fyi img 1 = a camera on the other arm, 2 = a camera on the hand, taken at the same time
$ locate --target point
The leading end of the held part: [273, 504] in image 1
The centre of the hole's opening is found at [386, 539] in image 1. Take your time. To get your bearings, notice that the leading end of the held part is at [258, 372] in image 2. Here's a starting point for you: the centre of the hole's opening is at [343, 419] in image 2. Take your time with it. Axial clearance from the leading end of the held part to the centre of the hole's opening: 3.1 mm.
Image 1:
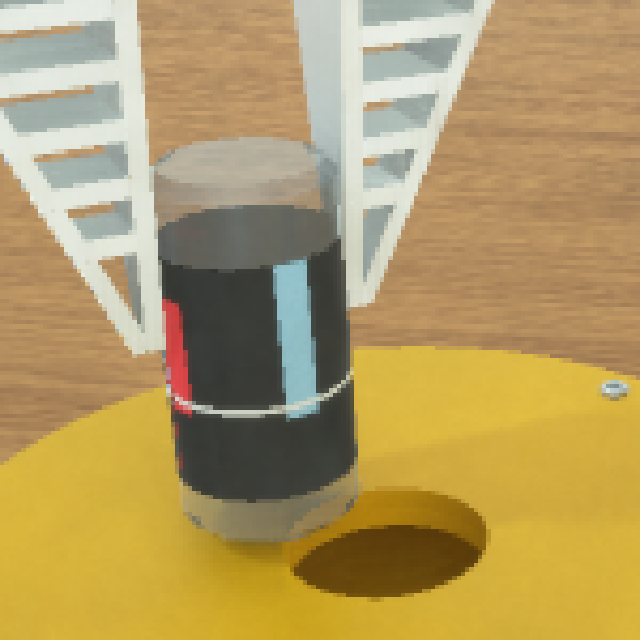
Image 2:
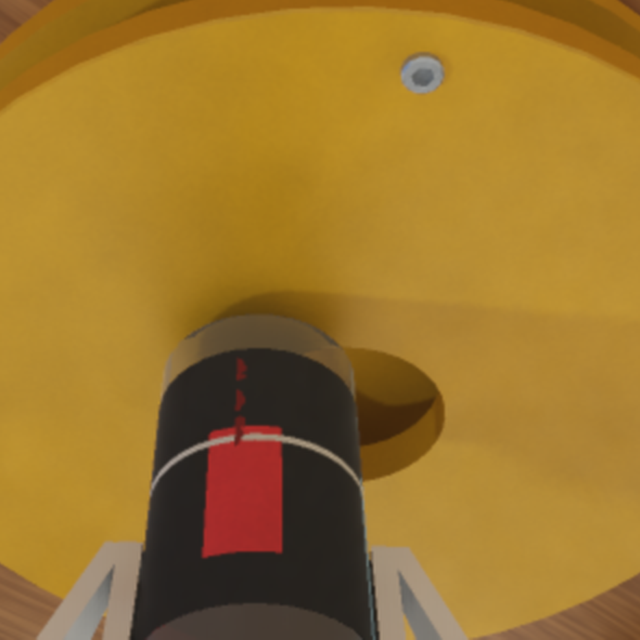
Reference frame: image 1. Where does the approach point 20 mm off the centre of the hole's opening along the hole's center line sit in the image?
[378, 419]

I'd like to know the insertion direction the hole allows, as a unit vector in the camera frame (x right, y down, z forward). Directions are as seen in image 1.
[0.01, 0.91, 0.42]

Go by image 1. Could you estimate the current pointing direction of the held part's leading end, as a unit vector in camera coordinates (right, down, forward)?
[0.00, 0.91, 0.41]

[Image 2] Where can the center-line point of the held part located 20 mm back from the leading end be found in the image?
[257, 494]

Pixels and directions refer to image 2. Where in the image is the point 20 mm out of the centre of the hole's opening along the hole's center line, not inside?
[349, 538]

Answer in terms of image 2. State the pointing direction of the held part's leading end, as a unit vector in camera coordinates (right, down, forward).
[-0.01, -0.57, 0.82]

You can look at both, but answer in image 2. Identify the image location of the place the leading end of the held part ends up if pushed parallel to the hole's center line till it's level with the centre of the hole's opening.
[259, 355]

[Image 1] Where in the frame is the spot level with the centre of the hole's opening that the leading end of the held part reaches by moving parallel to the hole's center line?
[275, 522]

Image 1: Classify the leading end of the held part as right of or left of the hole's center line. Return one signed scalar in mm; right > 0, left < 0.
-16.1

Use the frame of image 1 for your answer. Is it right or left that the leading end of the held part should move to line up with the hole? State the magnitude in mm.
right, 16.1 mm

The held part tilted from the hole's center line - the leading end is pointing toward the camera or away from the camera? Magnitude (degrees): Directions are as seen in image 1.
toward, 1°

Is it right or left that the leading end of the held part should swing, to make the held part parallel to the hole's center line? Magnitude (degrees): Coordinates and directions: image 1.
0°

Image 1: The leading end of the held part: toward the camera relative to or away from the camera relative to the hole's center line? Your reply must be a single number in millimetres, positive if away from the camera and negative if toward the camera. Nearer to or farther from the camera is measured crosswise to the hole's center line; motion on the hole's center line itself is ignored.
8.2

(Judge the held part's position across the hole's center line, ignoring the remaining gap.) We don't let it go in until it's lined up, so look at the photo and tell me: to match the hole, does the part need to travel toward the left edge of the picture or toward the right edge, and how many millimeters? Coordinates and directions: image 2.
Toward the right edge, 11.9 mm

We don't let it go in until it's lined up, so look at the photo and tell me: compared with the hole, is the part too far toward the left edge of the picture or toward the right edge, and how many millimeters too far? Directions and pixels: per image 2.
Toward the left edge, 11.9 mm
